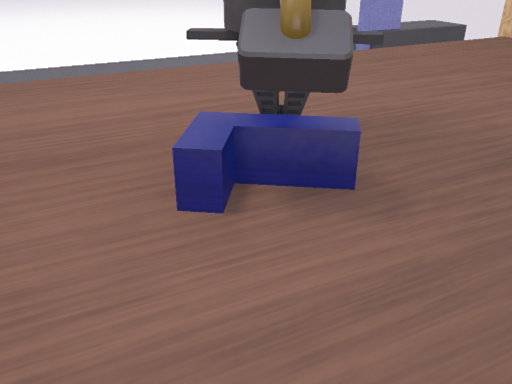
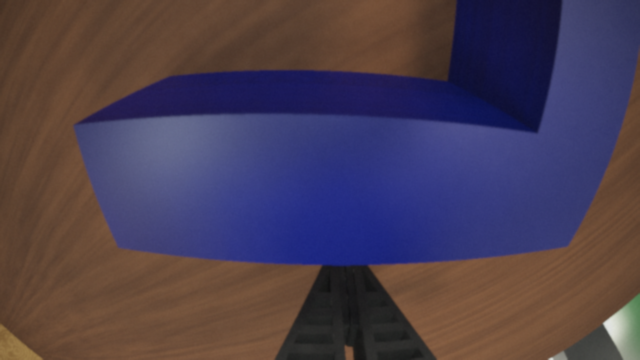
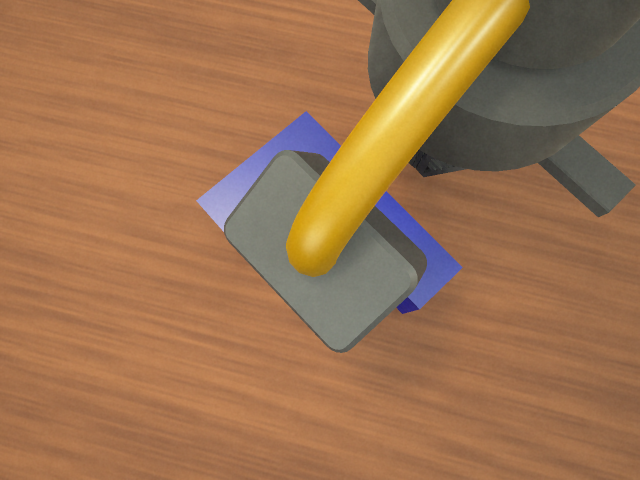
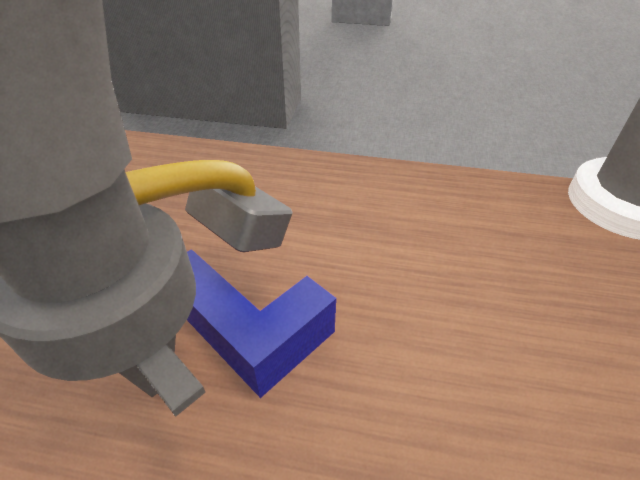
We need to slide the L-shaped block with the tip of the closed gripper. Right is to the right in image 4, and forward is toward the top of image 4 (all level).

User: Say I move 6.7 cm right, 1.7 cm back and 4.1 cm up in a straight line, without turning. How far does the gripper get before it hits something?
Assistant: All the way
